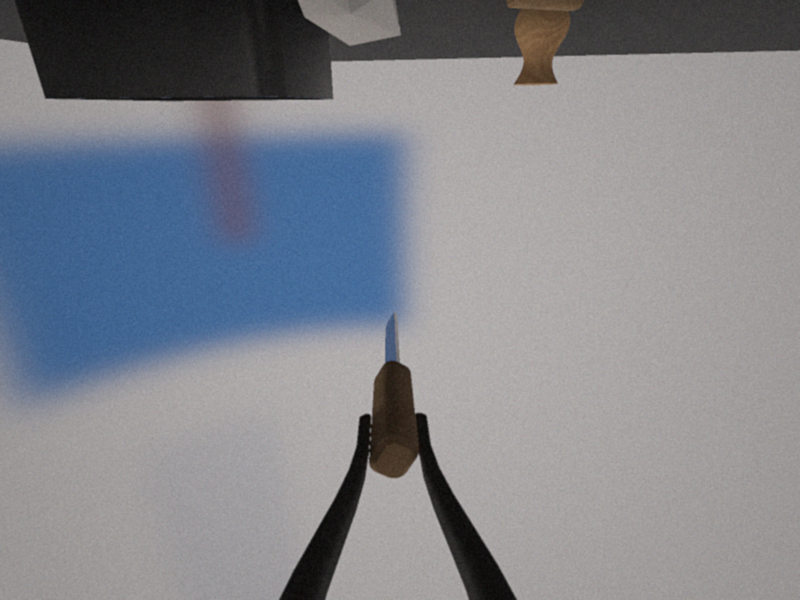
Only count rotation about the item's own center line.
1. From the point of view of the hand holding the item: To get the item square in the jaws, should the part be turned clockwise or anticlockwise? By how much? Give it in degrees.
anticlockwise, 30°
